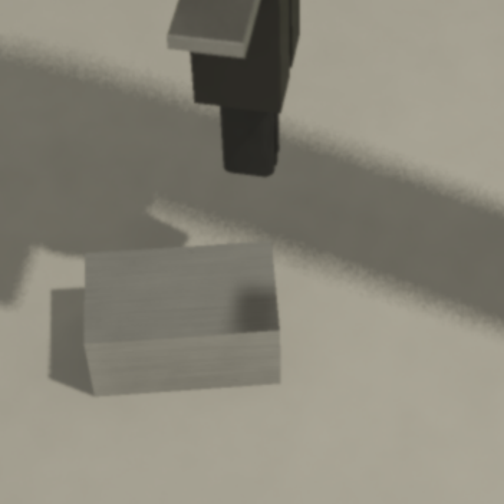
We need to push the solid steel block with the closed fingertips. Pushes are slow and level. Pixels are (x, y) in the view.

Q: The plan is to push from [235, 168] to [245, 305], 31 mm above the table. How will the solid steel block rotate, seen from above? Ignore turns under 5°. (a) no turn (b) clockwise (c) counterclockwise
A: b
